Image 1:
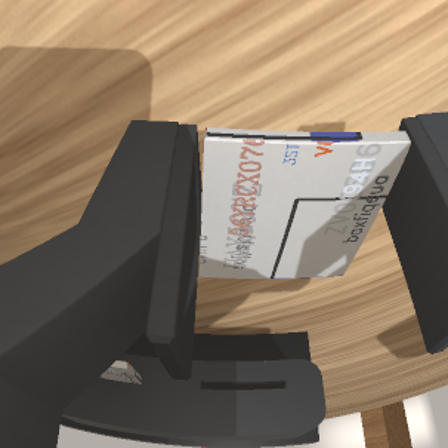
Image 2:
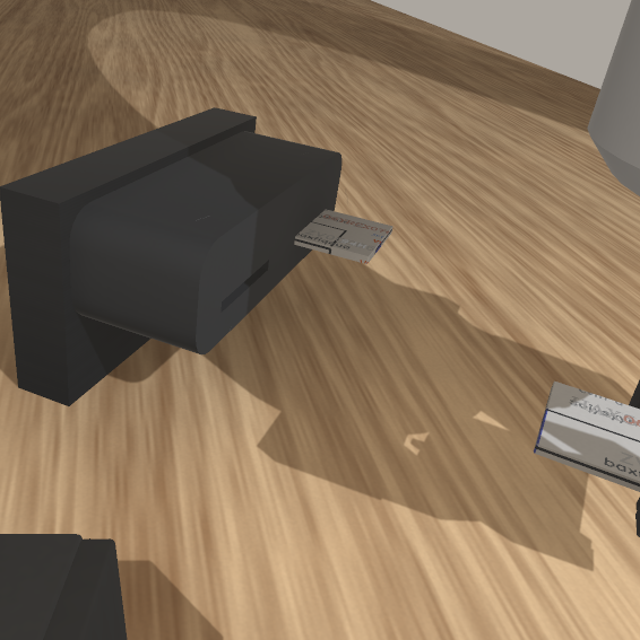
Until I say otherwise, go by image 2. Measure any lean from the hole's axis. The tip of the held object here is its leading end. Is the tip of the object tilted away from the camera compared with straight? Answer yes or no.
yes
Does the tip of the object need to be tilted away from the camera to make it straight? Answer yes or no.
no
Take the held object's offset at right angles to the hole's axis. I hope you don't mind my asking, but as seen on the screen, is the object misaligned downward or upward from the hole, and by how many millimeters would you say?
Downward, 7.7 mm
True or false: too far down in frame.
True
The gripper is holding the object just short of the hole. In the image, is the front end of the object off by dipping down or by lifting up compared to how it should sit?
up
